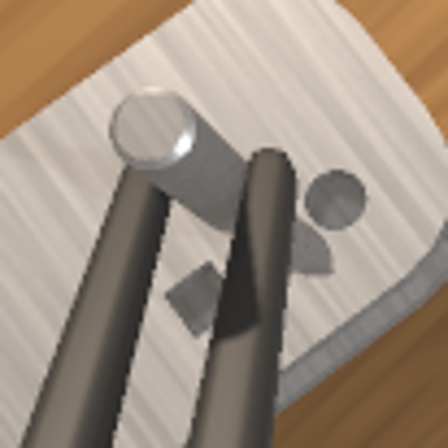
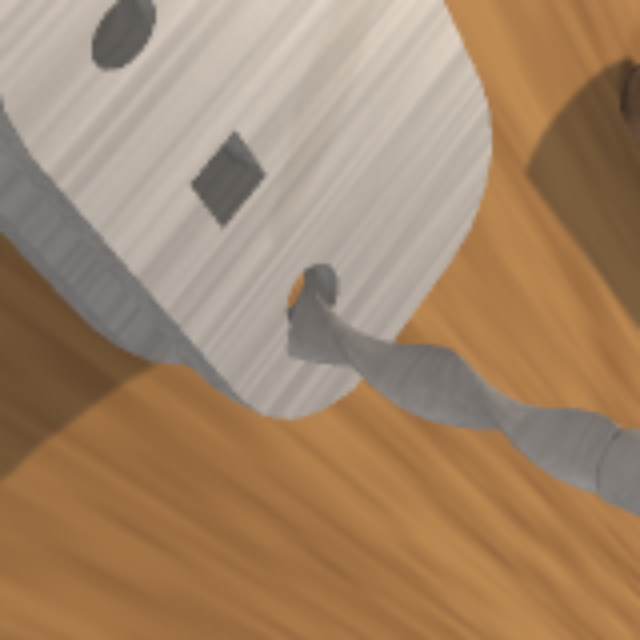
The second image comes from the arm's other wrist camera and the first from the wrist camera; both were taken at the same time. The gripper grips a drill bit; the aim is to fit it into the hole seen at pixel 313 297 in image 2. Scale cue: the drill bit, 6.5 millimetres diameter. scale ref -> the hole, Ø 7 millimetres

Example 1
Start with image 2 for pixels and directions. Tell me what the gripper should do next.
Shift the drill bit 0.003 m toward the top of the picture and 0.008 m further from the camera. Then guide it straight in.
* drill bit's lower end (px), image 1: (306, 261)
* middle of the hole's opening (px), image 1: (335, 200)
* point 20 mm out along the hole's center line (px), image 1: (302, 161)
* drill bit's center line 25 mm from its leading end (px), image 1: (256, 218)
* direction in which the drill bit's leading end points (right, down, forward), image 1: [-0.02, 0.21, 0.98]
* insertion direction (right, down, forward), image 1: [-0.02, 0.21, 0.98]
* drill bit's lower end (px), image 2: (301, 323)
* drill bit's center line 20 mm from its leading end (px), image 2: (477, 401)
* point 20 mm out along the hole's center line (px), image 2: (478, 370)
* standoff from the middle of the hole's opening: 0.006 m
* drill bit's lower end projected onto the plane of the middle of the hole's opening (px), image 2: (251, 301)
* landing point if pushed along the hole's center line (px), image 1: (315, 270)

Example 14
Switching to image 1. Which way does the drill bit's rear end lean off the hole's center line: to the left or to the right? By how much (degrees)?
0.2° left
